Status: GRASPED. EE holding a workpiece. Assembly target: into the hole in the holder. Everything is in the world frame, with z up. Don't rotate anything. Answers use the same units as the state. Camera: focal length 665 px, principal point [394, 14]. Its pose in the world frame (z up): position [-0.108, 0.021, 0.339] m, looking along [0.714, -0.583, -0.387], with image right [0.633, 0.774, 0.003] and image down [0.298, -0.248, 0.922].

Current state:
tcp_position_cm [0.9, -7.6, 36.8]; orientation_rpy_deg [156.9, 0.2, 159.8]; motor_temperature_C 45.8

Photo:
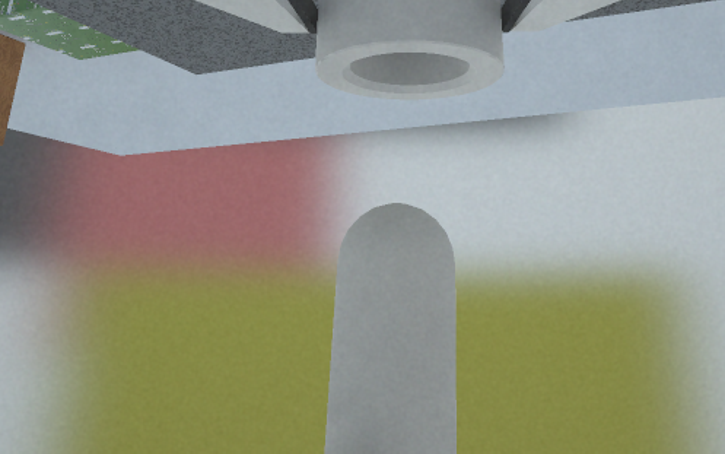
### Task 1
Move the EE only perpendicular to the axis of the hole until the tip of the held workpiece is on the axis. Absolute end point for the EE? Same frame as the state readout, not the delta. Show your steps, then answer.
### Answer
Now at [0.9, -7.6, 36.8]
Move by [-0.3, 0.6, 0.0]
x: 0.9 - 0.3 = 0.6
y: -7.6 + 0.6 = -7.0
z: 36.8 + 0.0 = 36.8
=> [0.6, -7.0, 36.8]

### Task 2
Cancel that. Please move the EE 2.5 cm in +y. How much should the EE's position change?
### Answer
[0.0, 2.5, 0.0]

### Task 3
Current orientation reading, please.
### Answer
[156.9, 0.2, 159.8]
